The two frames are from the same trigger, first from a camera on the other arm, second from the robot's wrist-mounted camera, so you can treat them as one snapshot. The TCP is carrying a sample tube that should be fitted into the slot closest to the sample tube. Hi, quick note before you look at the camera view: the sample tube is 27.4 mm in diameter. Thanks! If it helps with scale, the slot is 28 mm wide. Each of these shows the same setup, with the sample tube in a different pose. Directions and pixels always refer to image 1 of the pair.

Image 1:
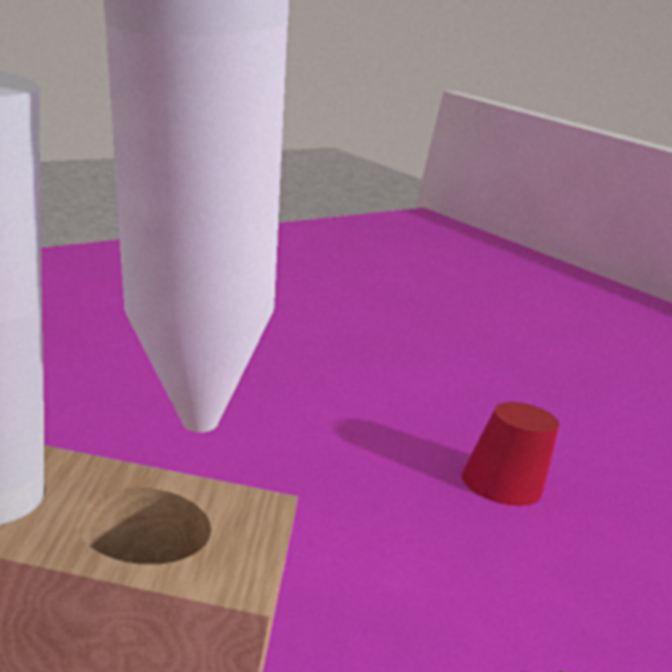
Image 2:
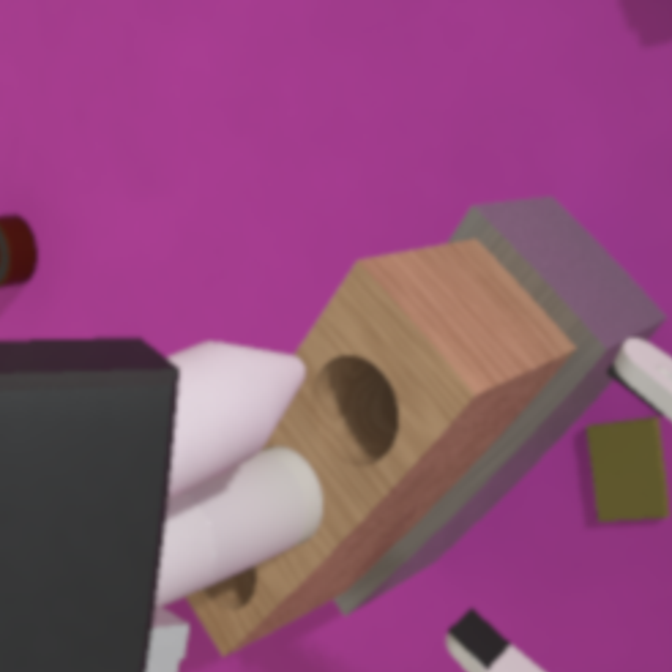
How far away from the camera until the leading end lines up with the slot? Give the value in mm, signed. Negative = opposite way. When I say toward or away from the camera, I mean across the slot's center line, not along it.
-10
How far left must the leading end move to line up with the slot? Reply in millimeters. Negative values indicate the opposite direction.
+10
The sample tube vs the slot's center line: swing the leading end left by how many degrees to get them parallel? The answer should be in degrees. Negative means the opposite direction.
+6
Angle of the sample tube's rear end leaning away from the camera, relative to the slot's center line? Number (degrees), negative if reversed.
-2
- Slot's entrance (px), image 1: (144, 523)

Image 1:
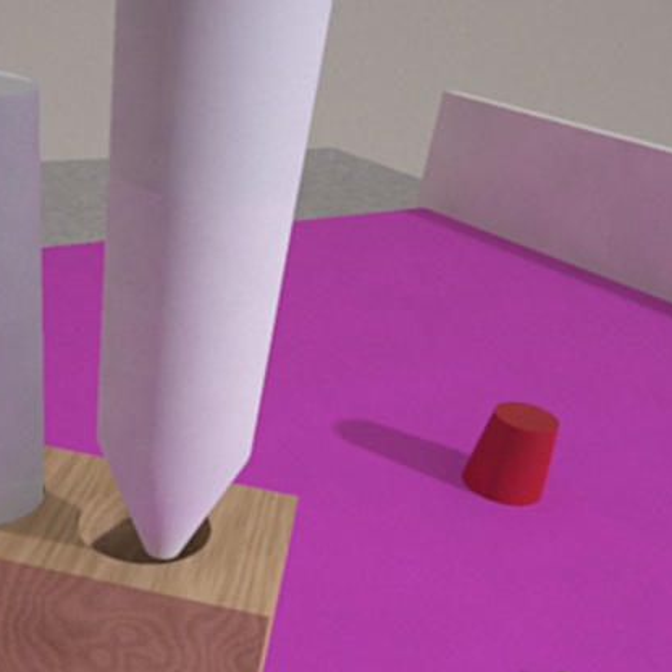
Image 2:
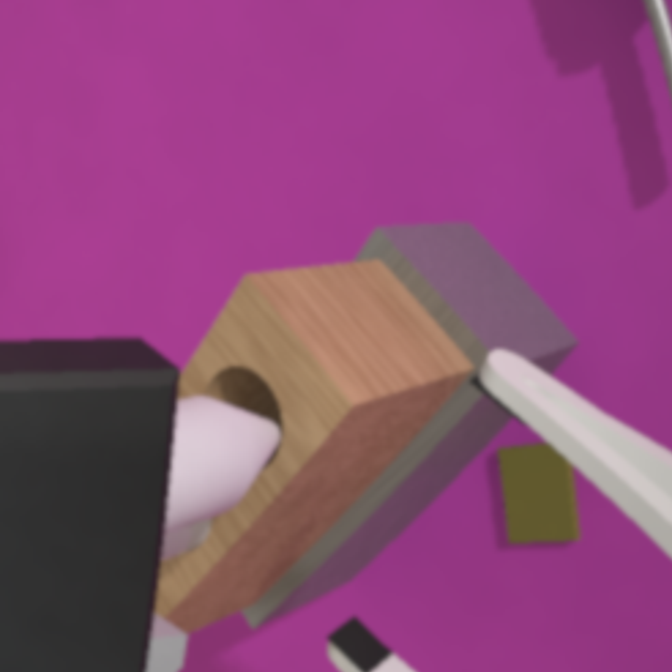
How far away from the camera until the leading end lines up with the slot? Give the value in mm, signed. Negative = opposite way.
+11
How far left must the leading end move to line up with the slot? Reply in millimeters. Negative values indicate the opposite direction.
+4
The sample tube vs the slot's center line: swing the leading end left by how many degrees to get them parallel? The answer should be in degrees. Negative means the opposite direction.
-1
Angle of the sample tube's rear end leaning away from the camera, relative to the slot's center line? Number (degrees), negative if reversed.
-2
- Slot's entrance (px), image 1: (144, 523)

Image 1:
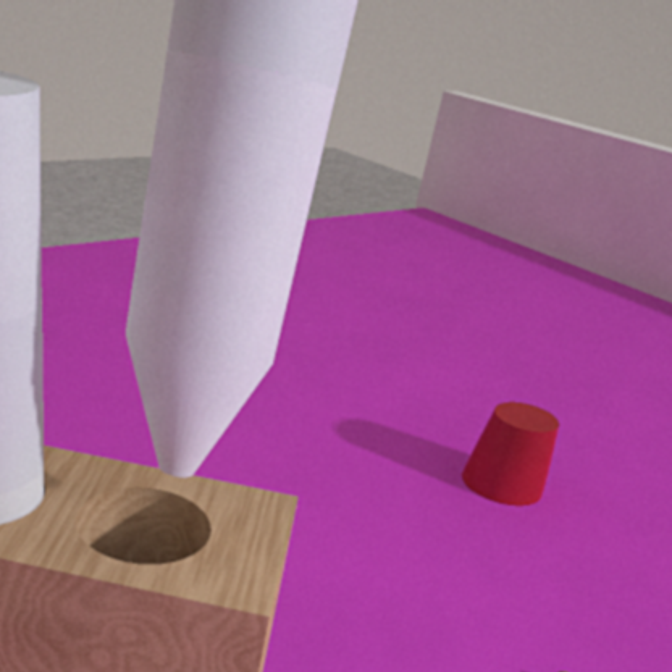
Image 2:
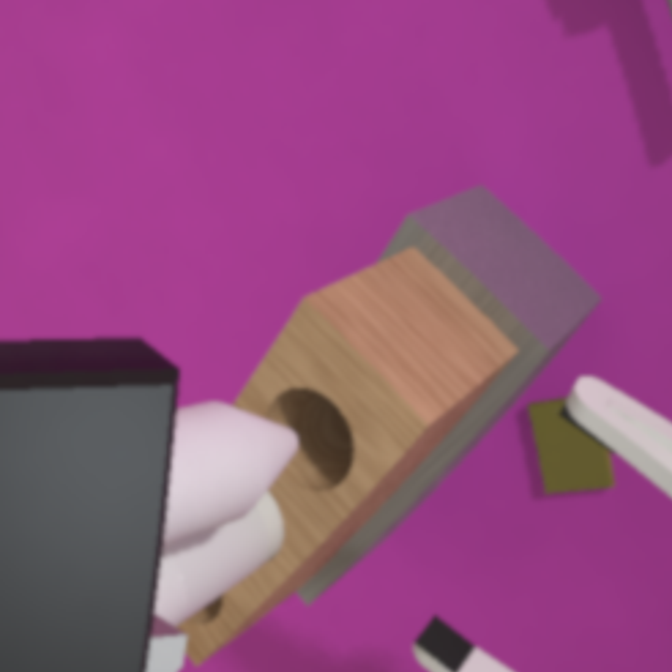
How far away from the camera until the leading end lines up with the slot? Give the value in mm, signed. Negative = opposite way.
0
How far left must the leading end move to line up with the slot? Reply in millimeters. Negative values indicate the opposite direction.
+6
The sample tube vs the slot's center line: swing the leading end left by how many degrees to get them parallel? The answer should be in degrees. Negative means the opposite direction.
-5
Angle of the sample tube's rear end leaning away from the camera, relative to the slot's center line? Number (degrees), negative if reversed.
+9
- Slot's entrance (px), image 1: (144, 523)

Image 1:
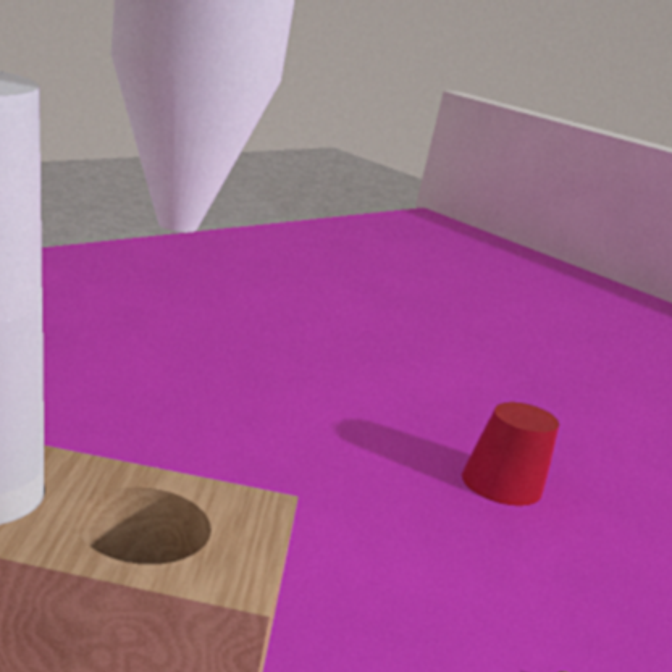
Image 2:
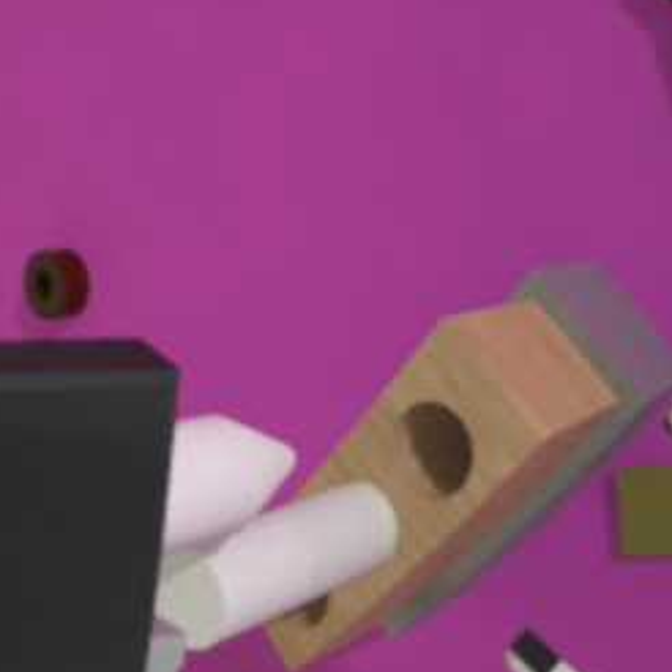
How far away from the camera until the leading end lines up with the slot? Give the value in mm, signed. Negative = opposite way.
-12
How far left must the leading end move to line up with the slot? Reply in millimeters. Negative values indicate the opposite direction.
+2
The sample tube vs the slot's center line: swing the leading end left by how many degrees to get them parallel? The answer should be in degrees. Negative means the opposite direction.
-2
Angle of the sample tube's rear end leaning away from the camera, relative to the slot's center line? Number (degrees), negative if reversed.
+1
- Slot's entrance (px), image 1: (144, 523)

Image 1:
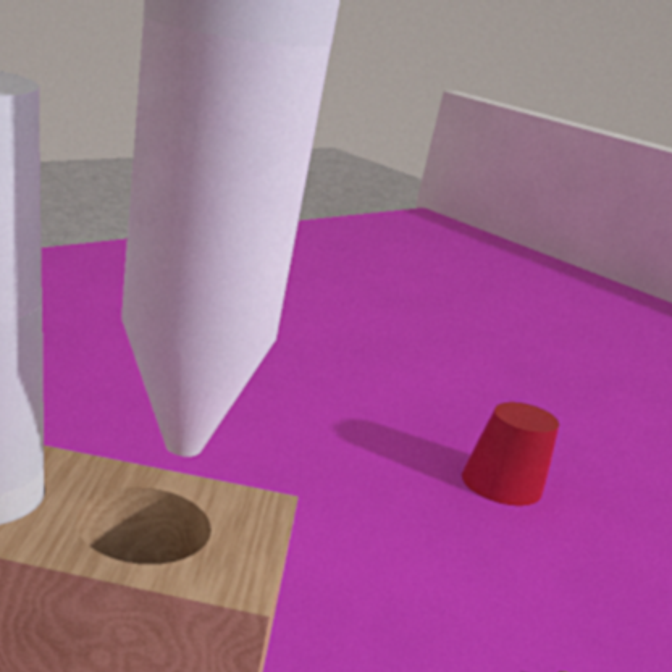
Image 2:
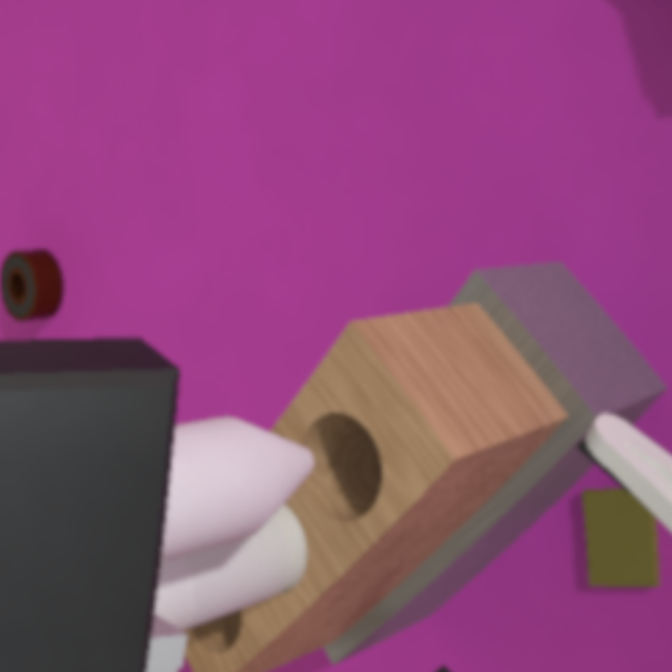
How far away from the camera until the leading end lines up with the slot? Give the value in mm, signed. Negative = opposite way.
0
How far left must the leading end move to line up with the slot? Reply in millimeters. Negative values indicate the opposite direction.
+6
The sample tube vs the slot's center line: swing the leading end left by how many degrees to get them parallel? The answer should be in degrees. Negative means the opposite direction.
-1
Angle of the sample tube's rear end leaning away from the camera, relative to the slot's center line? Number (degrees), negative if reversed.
+1
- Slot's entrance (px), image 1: (144, 523)
